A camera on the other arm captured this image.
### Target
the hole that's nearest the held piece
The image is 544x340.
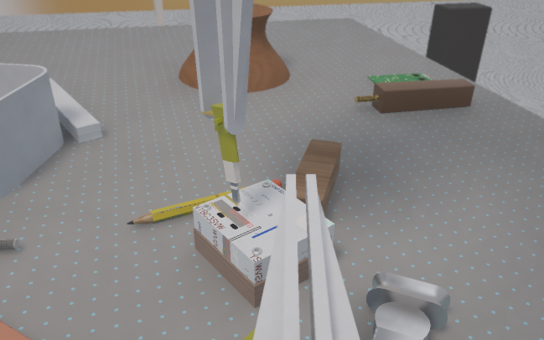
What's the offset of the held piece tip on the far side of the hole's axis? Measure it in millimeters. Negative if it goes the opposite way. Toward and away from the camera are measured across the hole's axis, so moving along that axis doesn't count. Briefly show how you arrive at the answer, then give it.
Tip at (236, 202), hole at (234, 226)
Gap along the axis ≈ 12.3 mm
Pushed straight in, it lands at (237, 222)
Its miss has a component of 4.2 px to the far side
Scale that way ≈ 1.14 px/mm
Offset = 4.2 / 1.14 = 3.7 mm
Final answer: 3.7

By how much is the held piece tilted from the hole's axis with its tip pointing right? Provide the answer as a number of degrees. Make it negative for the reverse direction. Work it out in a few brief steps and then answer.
Tip at (236, 202)
50 mm back along its center line: (222, 106)
If it were straight, that would be at (233, 109)
The difference has a component of 11.7 px left
At about 2.2 px/mm, that's 11.7 / 2.2 = 5.3 mm
Its back end leans asin(5.3 / 50) = 6° that way, so its tip points right
Final answer: 6

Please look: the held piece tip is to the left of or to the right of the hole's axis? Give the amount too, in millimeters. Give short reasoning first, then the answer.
Tip at (236, 202), hole at (234, 226)
Gap along the axis ≈ 12.3 mm
Pushed straight in, it lands at (237, 222)
Its miss has a component of 3.7 px right
Scale that way ≈ 1.96 px/mm
Offset = 3.7 / 1.96 = 1.9 mm
Final answer: Right, 1.9 mm

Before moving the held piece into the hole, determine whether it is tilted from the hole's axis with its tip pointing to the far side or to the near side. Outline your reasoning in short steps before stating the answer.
Tip at (236, 202)
50 mm back along its center line: (222, 106)
If it were straight, that would be at (233, 109)
The difference has a component of 5.2 px to the far side
At about 0.82 px/mm, that's 5.2 / 0.82 = 6.3 mm
Its back end leans asin(6.3 / 50) = 7° that way, so its tip points to the near side
Final answer: Near side

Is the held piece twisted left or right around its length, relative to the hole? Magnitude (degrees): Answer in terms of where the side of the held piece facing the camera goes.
Hard to tell from this view: somewhere between 11° left and 32° right. A closer look or another angle would help.

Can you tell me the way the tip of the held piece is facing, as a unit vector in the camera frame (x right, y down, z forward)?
[0.10, 0.91, 0.40]
